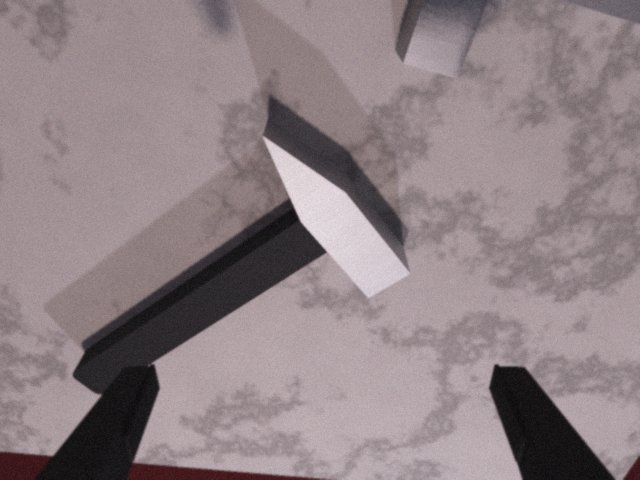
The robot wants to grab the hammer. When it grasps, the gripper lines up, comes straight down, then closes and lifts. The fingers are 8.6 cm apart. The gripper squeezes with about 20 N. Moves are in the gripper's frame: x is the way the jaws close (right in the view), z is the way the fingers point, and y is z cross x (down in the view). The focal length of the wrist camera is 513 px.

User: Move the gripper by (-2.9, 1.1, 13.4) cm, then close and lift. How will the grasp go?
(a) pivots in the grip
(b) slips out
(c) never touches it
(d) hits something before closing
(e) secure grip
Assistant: d

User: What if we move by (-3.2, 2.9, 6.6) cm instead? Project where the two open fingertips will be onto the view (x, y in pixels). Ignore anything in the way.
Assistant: (136, 305) and (351, 305)

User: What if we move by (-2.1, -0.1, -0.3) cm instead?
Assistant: (70, 381) and (410, 381)

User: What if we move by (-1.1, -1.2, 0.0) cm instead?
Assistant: (106, 342) and (455, 342)

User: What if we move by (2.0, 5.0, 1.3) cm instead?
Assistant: (255, 456) and (516, 457)

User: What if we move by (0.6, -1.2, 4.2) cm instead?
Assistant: (206, 250) and (478, 250)

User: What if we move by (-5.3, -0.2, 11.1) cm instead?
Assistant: (107, 186) and (300, 186)
